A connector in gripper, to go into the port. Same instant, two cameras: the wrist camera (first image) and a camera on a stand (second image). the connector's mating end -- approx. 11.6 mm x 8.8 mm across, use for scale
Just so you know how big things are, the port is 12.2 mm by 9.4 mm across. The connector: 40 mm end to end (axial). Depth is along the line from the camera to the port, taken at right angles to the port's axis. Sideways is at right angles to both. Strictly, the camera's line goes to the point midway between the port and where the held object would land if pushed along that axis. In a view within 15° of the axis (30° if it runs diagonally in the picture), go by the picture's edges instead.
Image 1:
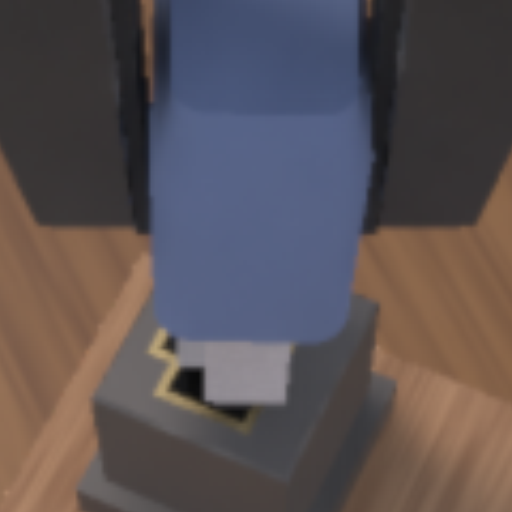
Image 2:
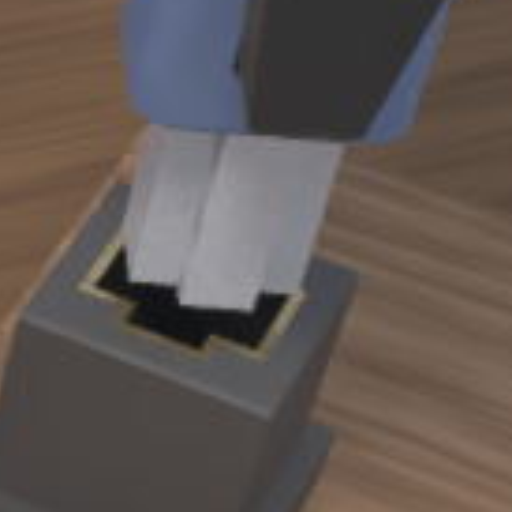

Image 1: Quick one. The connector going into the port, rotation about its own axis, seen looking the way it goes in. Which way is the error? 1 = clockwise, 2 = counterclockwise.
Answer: 2
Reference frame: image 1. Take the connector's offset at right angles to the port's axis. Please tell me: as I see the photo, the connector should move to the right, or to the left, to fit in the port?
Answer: To the left
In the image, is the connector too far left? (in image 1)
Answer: No
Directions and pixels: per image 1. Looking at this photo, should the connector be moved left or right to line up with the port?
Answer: It should be moved left.
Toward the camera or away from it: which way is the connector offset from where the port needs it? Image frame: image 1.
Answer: Toward
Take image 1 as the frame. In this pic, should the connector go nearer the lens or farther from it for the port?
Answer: Farther
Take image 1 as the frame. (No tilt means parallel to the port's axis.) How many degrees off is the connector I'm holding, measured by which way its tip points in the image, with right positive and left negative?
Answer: -2°
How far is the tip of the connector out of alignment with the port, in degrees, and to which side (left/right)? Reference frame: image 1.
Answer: 2 degrees, left
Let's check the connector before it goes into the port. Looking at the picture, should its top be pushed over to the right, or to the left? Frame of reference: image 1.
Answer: Left
